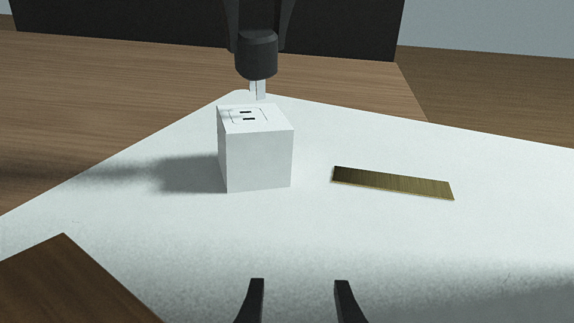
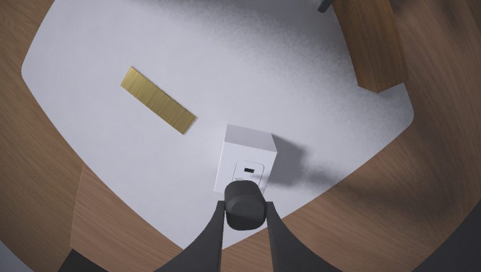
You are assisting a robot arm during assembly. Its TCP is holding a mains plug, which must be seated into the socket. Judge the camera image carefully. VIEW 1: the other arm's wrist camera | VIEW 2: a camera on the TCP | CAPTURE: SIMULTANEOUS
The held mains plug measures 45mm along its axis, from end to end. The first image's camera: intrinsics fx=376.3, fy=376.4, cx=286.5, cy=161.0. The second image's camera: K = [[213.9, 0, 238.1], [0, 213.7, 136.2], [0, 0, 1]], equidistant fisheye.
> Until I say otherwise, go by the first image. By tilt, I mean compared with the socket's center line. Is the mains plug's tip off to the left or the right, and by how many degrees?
The right, 3°
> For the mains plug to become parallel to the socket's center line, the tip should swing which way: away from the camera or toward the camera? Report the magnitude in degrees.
Toward, 13°
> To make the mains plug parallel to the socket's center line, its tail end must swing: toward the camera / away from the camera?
Away
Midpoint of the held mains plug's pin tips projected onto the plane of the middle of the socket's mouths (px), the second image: (238, 176)
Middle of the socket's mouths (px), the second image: (247, 176)
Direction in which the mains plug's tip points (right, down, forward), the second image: [-0.12, -0.20, 0.97]
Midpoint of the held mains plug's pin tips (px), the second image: (238, 185)
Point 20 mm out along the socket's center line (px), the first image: (247, 87)
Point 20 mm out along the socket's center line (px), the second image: (248, 190)
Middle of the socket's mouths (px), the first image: (247, 115)
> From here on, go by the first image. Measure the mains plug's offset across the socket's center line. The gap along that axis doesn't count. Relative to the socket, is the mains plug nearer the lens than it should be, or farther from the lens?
Farther
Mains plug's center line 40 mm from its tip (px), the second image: (246, 211)
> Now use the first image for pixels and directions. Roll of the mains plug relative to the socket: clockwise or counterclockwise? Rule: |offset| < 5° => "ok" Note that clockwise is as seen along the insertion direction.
Counterclockwise
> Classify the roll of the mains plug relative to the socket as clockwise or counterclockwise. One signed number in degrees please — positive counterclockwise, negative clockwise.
11
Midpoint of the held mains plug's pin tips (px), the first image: (257, 95)
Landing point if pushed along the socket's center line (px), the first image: (256, 113)
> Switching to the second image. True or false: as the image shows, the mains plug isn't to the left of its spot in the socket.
False
